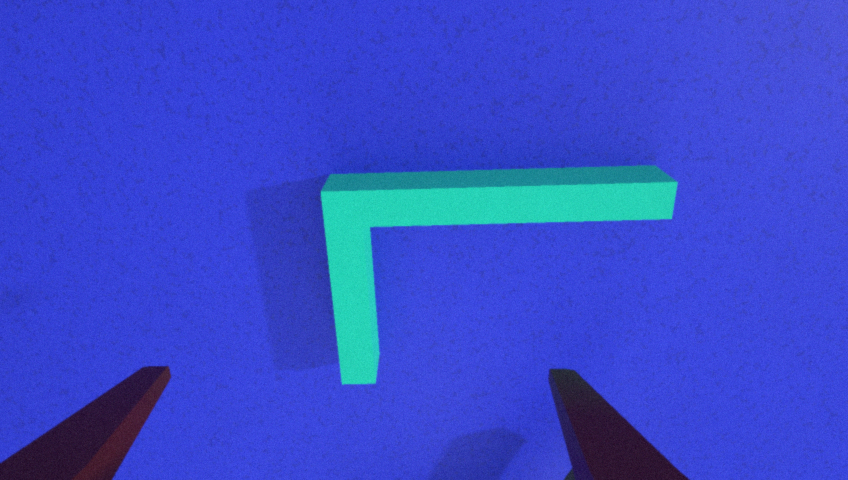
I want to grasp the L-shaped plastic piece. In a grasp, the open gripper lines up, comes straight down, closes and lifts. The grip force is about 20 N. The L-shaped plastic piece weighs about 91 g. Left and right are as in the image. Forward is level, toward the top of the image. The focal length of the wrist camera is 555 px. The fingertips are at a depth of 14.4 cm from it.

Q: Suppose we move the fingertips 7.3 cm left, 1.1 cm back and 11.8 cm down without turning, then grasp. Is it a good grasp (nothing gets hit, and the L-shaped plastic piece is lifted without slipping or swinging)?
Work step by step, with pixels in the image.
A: Open fingertips: (124, 230) and (336, 232)
Their height above the table: 1.5 cm
Way in: a finger hits the L-shaped plastic piece at (332, 237).
Answer: No.

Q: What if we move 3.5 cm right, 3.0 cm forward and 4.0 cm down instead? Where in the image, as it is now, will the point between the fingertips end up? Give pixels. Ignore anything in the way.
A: (485, 210)

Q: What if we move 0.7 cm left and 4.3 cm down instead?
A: (351, 291)

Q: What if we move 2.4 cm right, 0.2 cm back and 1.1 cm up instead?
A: (453, 408)

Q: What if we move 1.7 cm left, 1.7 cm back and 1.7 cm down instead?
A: (311, 383)
